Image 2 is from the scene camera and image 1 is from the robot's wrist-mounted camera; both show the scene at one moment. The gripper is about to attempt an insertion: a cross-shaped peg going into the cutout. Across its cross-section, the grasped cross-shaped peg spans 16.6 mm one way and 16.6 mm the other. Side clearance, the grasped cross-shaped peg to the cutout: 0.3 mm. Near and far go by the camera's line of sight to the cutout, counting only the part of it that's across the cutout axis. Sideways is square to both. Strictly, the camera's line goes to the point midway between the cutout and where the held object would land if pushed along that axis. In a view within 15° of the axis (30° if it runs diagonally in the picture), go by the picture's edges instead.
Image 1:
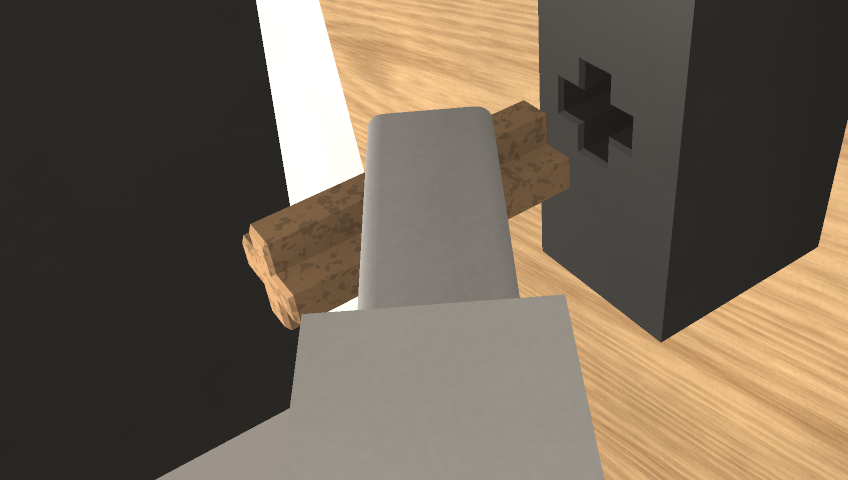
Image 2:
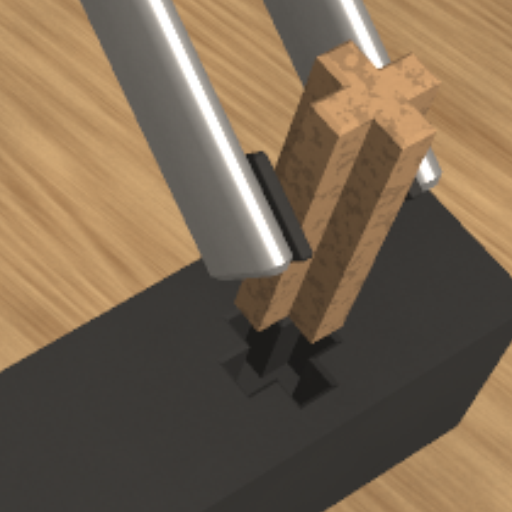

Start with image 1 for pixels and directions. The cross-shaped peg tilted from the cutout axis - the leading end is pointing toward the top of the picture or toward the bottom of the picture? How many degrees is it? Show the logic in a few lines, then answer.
Leading end at (539, 149)
30 mm back along its center line: (383, 224)
If it were straight, that would be at (382, 221)
The difference has a component of 2.8 px toward the bottom of the picture
At about 6.65 px/mm, that's 2.8 / 6.65 = 0.4 mm
Its tail end leans asin(0.4 / 30) = 1° that way, so its leading end points toward the top of the picture
Answer: Up, 1 degree

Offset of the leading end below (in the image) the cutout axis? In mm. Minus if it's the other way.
1.4

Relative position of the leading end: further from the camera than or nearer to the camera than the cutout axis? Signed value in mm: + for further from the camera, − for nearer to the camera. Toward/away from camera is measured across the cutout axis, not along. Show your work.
Image 1: leading end at (539, 149), cutout at (593, 114)
Image 2: leading end at (289, 295), cutout at (280, 350)
Let g be the gap along the axis, d the offset away from image 1's camera, and s the offset downward in image 1
s ≈ 1.4 mm
In image 1 it looks 10.1 mm out along the axis: 0.82 g + 0.58 d = 10.1
In image 2 it looks -1.9 mm across the axis (right is positive): 0.99 d - 0.14 s = -1.9
Solving: g = 13.5 mm, d = -1.7 mm
Answer: -1.7

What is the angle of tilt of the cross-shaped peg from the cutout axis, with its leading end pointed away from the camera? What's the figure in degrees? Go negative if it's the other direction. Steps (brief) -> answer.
Leading end at (539, 149)
30 mm back along its center line: (383, 224)
If it were straight, that would be at (382, 221)
The difference has a component of 0.7 px further from the camera
At about 2.28 px/mm, that's 0.7 / 2.28 = 0.3 mm
Its tail end leans asin(0.3 / 30) = 1° that way, so its leading end points nearer to the camera
Answer: -1

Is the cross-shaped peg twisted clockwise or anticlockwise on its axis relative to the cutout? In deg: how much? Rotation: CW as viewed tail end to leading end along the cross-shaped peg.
Clockwise, 1 degree
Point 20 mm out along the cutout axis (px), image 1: (499, 157)
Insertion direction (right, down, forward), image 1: [0.83, -0.40, 0.38]
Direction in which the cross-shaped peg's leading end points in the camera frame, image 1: [0.83, -0.42, 0.37]
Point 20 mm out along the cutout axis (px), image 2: (308, 283)
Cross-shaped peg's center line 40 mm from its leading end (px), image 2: (358, 134)
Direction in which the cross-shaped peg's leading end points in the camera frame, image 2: [-0.03, 0.56, 0.83]
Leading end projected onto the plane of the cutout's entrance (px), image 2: (271, 339)
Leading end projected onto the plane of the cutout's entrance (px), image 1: (602, 119)
